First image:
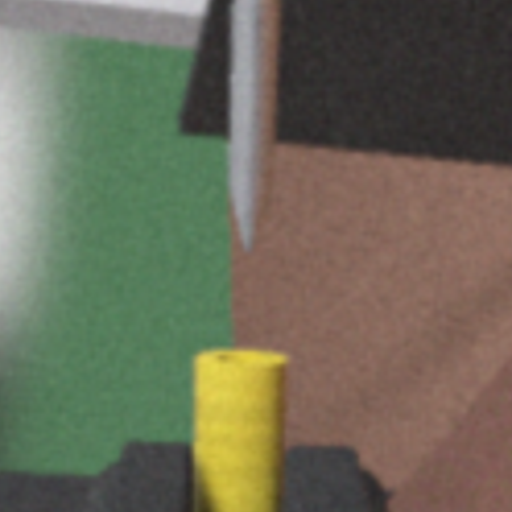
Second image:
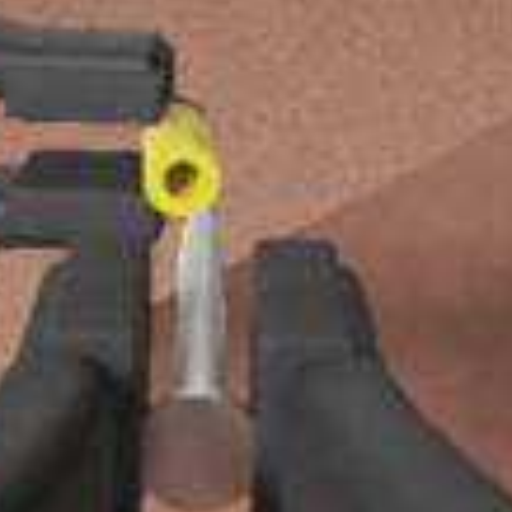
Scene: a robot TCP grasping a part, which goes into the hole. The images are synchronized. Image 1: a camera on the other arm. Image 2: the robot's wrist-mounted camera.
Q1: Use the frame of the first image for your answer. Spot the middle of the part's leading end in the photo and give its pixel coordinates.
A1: (249, 252)
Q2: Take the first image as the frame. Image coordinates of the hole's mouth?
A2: (242, 358)
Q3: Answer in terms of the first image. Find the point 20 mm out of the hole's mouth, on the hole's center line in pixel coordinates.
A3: (247, 151)
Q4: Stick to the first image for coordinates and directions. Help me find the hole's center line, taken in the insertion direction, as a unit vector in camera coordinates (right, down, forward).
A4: [-0.02, 1.00, 0.02]
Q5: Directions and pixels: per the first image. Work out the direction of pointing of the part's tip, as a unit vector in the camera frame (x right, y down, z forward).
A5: [-0.03, 1.00, 0.08]
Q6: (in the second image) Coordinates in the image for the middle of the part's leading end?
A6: (203, 211)
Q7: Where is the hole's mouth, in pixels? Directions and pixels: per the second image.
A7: (182, 180)
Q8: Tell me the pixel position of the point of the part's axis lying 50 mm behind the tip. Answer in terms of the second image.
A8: (198, 430)
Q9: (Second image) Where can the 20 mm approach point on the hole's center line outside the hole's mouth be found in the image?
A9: (189, 238)
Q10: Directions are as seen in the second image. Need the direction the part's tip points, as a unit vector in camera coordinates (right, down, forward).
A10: [0.00, -0.14, 0.99]
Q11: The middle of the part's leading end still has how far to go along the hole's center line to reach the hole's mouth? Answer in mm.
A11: 10.1 mm
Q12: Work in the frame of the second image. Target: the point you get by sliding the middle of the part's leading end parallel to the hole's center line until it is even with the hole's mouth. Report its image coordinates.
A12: (198, 183)
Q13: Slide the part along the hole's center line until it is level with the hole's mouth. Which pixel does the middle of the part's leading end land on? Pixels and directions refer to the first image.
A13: (246, 355)
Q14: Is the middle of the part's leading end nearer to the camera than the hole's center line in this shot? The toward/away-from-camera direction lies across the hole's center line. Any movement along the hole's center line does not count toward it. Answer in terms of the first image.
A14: no
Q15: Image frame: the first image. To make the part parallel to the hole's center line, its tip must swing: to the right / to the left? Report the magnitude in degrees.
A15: 0°
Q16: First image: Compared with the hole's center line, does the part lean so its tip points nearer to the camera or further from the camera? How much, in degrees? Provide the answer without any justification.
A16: further, 4°
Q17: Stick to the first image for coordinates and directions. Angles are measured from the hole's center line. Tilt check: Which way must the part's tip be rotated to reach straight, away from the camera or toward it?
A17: The tip must be rotated 4° toward the camera.
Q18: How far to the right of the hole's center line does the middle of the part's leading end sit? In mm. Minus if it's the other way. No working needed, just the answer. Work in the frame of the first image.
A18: 0.4
